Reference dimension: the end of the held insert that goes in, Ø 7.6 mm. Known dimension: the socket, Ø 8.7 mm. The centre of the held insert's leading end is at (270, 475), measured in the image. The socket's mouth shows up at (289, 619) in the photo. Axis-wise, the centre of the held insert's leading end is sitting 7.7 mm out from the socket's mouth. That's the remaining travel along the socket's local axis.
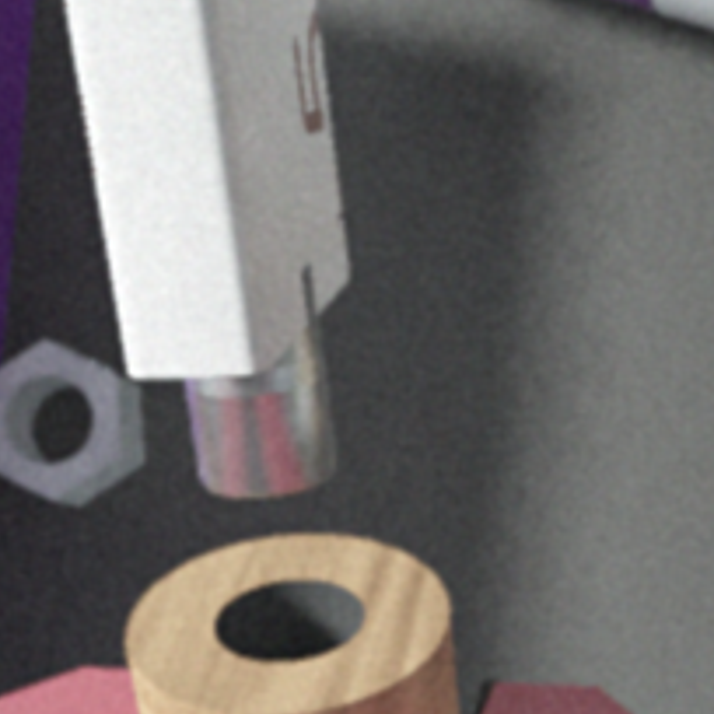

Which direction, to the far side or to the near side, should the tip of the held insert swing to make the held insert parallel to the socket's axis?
Far side
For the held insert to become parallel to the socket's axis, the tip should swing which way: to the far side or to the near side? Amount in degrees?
Far side, 12°
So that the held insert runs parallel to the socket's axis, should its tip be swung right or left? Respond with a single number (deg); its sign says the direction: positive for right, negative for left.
0
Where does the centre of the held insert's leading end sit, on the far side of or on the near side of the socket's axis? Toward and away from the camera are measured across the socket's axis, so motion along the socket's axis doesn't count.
Far side
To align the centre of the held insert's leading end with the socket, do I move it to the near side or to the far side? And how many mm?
Near side, 3.5 mm
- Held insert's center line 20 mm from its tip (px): (218, 119)
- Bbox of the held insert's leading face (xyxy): [202, 454, 337, 498]
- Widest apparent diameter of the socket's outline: 153 px
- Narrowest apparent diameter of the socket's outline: 83 px
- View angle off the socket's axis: 56°
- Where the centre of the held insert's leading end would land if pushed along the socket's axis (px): (285, 586)
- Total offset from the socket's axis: 3.5 mm
